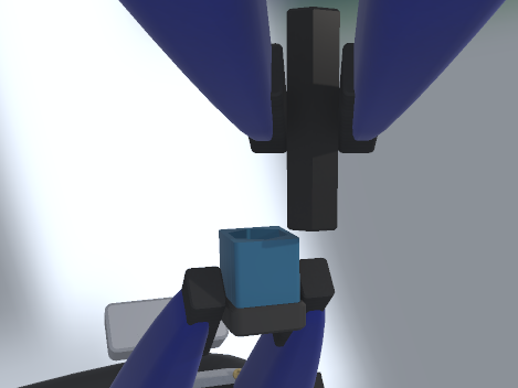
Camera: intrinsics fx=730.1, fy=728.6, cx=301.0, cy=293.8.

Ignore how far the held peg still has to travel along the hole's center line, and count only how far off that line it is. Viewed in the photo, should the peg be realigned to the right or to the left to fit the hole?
Left
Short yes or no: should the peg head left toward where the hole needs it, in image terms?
Yes
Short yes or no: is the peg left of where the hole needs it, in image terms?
No
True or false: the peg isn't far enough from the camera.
True
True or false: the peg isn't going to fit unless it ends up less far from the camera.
False
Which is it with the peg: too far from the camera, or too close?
Too close to the camera, 7 mm.
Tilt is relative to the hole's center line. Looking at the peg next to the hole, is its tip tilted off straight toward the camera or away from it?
Its tip is tilted off toward the camera.
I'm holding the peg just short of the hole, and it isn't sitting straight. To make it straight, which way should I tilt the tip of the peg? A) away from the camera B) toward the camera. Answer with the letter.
A
